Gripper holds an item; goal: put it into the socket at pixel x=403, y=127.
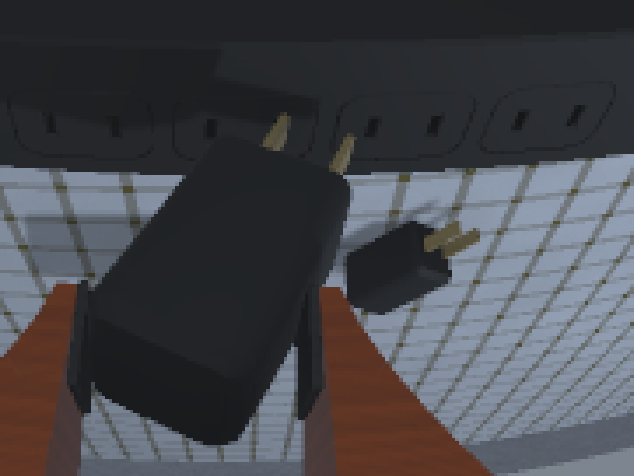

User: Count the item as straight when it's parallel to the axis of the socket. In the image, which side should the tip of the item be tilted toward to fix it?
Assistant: Left
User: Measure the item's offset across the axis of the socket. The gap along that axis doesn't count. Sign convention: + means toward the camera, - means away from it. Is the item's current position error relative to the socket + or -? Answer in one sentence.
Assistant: The error is +.
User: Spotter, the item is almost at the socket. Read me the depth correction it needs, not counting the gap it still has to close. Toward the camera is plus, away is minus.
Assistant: -8.8 mm
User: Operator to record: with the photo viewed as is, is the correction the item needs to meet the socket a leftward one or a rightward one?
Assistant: Rightward
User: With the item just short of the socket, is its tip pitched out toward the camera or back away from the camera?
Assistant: Back away from the camera
